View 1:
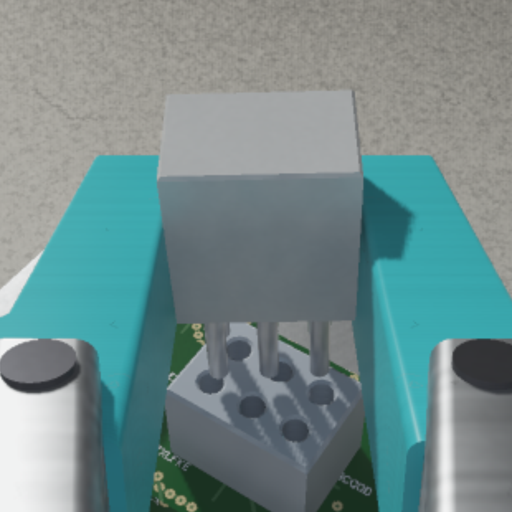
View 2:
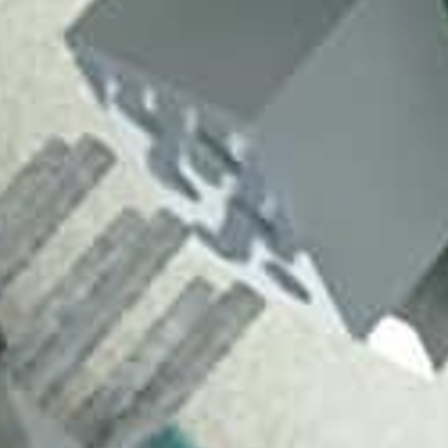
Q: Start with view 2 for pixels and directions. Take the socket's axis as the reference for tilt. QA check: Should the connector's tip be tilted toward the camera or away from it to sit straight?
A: The tip should be tilted 2° away from the camera.
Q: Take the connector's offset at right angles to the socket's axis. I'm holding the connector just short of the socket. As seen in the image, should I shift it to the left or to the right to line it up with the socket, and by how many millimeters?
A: To the right, 1.3 mm
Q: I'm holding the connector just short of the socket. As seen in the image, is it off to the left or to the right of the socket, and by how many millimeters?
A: To the left, 1.3 mm
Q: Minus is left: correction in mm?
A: 1.3 mm
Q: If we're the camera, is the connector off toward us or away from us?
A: away from us
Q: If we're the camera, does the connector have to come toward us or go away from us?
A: toward us
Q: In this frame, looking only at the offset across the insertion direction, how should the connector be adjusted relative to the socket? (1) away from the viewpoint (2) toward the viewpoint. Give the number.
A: 2
